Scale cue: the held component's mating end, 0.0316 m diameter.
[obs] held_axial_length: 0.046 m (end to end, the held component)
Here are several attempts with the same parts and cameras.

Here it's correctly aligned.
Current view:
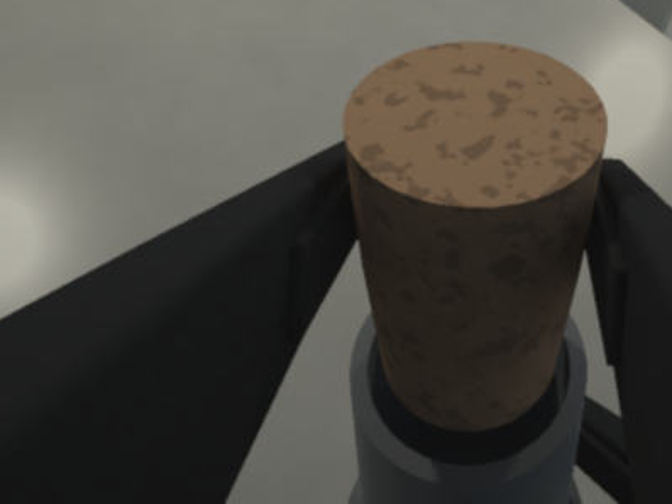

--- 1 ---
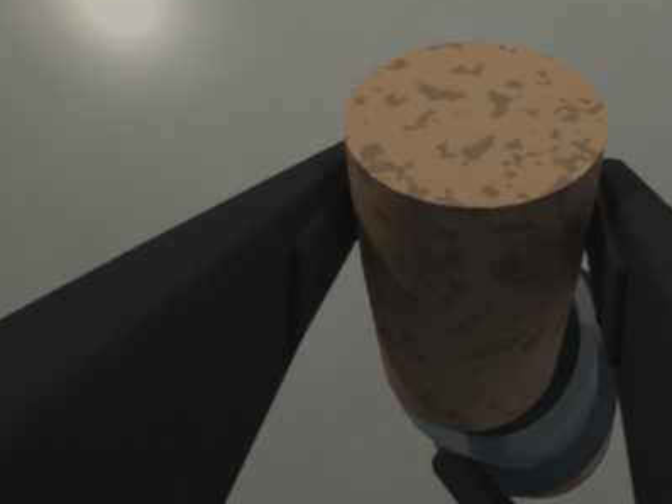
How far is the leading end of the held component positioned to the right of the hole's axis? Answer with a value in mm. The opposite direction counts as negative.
-1.3
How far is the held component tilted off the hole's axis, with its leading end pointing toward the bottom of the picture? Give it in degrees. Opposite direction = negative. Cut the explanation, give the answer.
26
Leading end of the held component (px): (470, 341)
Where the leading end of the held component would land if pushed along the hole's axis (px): (481, 356)

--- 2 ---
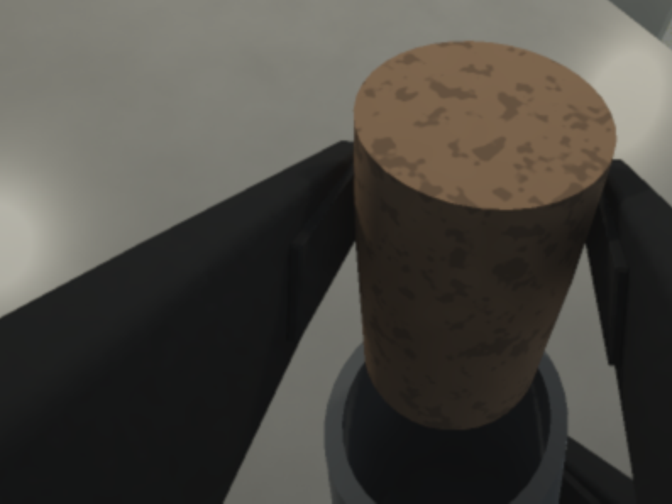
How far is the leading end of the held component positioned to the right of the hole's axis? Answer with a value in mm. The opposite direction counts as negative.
0.6
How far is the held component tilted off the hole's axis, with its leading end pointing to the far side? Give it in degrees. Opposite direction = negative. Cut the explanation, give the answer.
0
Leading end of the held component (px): (452, 340)
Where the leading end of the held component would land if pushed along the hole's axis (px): (452, 374)
